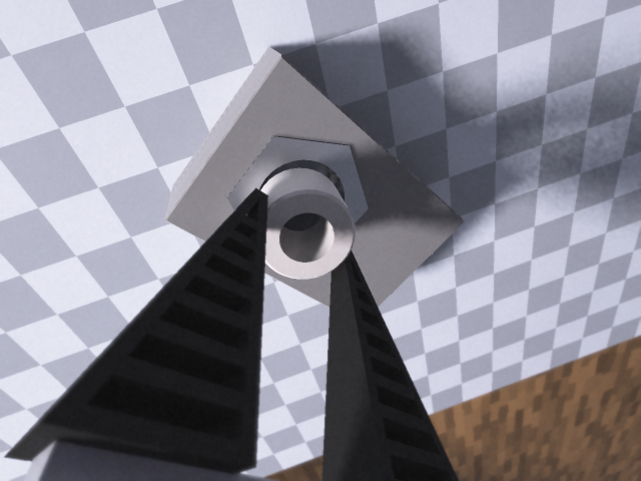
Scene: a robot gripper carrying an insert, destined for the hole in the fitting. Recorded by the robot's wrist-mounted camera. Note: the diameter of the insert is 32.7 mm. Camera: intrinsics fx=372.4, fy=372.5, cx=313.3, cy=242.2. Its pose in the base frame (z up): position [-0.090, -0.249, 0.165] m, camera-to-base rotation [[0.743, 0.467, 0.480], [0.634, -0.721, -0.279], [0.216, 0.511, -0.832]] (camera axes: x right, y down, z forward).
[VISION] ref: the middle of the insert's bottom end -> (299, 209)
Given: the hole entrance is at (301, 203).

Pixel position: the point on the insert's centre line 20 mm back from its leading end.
(305, 232)
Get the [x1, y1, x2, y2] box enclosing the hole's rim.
[256, 160, 344, 242]
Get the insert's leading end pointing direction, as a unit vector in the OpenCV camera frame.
[-0.14, -0.46, 0.88]
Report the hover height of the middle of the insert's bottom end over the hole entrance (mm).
3 mm
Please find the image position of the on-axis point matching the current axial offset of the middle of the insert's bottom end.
(303, 207)
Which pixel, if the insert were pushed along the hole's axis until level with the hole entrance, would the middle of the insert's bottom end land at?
(297, 205)
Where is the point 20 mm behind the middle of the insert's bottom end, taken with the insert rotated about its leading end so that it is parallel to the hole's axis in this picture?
(309, 235)
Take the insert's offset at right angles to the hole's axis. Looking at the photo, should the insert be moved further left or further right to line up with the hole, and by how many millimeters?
Further right, 2 mm
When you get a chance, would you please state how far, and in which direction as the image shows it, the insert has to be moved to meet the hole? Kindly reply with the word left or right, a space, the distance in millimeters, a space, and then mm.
right 2 mm
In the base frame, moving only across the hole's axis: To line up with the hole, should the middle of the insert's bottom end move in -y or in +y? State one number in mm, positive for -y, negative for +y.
-2
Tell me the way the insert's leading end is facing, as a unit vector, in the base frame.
[0.10, 0.00, -0.99]
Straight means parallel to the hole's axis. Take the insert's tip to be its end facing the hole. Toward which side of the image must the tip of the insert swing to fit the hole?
Left
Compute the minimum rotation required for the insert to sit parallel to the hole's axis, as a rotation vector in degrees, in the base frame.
[0, 6, 0]
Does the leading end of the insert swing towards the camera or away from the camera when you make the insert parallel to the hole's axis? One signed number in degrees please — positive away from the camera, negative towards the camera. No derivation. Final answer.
-5
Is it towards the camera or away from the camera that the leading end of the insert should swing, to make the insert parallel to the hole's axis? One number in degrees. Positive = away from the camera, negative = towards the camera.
-5
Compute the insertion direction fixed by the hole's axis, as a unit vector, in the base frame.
[0.00, 0.00, -1.00]
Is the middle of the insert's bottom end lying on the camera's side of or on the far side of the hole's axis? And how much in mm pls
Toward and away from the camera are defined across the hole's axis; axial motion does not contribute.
0 mm
